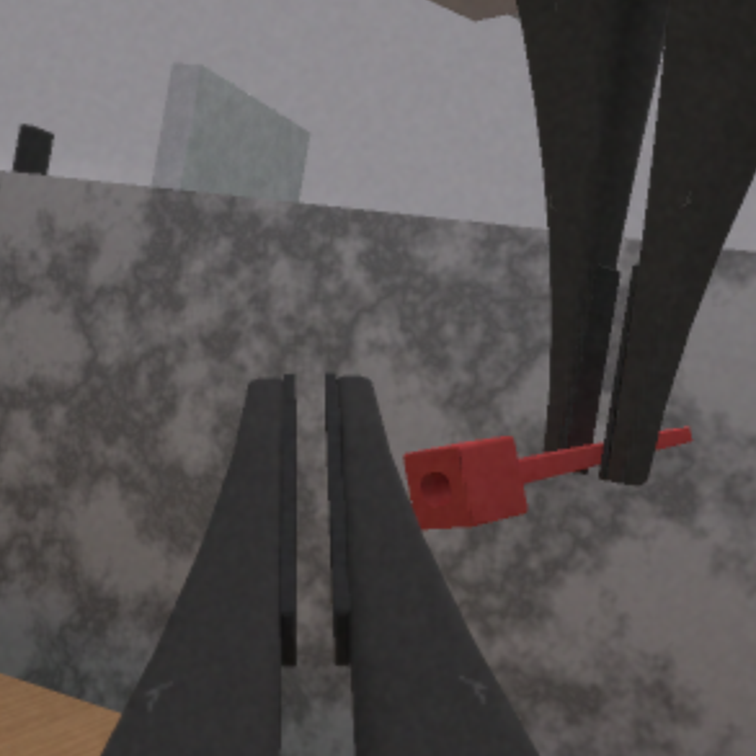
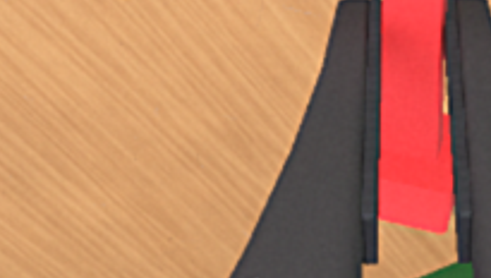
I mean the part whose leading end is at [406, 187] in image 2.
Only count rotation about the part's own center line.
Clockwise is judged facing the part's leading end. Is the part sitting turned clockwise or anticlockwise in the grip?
Anticlockwise
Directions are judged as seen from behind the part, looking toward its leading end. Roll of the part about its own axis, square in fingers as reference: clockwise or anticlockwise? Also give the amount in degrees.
15 deg clockwise
